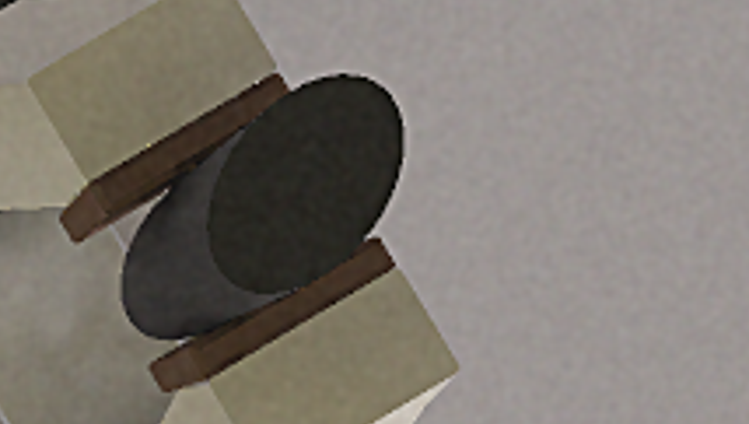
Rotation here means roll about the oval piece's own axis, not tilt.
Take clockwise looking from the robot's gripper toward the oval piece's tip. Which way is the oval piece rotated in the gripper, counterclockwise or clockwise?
clockwise

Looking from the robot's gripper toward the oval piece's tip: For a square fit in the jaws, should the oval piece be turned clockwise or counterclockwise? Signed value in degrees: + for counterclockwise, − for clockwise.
22

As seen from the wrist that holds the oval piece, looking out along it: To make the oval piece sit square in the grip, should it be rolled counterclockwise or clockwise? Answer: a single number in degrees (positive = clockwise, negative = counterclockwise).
-22

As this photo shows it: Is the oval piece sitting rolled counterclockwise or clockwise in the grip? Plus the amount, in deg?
22° counterclockwise
